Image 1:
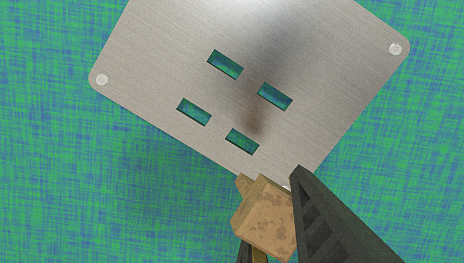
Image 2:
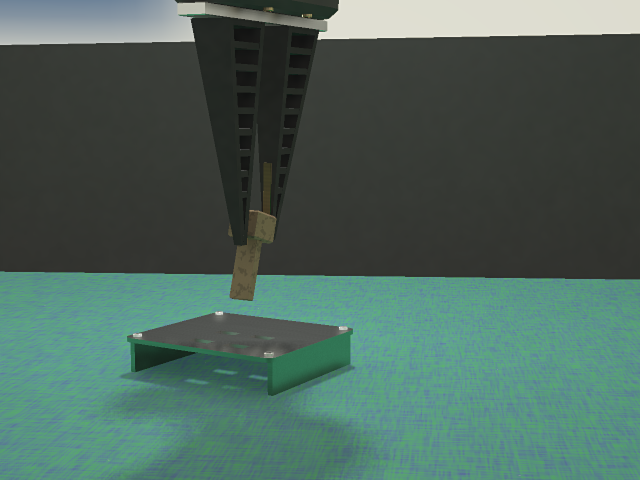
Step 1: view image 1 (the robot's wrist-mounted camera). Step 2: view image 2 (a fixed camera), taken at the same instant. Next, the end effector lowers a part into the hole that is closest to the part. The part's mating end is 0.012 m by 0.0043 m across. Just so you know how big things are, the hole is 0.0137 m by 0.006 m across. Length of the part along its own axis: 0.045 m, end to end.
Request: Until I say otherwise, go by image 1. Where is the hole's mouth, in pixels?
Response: (242, 142)
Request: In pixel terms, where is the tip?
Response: (250, 185)
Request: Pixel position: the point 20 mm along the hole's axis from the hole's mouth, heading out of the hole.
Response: (241, 162)
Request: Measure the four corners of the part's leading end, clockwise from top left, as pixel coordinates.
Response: (240, 173), (265, 188), (260, 196), (236, 181)
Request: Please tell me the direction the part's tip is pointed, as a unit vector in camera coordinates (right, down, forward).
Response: [-0.12, -0.13, 0.98]
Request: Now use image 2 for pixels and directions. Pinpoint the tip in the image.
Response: (240, 299)
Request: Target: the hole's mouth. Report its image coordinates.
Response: (235, 345)
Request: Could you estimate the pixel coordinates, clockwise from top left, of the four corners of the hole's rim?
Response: (221, 345), (228, 343), (249, 346), (242, 348)
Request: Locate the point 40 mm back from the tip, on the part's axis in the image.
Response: (252, 223)
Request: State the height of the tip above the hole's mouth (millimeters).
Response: 25.4 mm
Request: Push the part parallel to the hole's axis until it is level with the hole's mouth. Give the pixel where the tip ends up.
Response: (241, 348)
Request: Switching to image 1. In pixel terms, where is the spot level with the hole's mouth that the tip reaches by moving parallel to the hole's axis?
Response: (250, 156)
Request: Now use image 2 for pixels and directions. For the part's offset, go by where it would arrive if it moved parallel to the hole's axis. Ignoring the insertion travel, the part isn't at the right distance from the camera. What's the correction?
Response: Move it farther from the camera.
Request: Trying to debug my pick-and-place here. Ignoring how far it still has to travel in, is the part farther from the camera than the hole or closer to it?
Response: Closer
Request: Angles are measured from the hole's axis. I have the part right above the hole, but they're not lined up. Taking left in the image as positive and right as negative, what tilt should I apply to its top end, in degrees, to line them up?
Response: 10°
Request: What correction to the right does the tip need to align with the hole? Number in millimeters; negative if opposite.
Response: -3.1
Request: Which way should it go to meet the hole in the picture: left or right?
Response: Left
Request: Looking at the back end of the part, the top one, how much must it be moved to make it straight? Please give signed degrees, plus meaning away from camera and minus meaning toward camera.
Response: -13°
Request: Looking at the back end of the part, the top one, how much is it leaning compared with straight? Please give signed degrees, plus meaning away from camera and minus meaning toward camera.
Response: +13°
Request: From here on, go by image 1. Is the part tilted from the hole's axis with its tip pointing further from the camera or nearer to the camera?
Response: further
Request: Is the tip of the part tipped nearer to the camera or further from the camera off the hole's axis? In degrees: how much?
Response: further, 14 degrees
